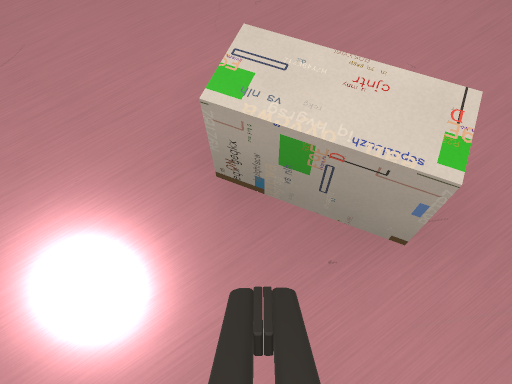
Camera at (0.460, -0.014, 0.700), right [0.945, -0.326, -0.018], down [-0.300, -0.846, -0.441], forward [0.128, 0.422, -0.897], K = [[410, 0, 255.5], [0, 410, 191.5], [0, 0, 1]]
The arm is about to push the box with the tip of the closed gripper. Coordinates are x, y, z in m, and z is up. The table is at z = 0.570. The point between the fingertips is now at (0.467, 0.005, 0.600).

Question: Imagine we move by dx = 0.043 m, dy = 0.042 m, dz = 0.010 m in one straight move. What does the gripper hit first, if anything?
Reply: The box

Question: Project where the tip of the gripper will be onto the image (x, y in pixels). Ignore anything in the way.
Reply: (360, 89)
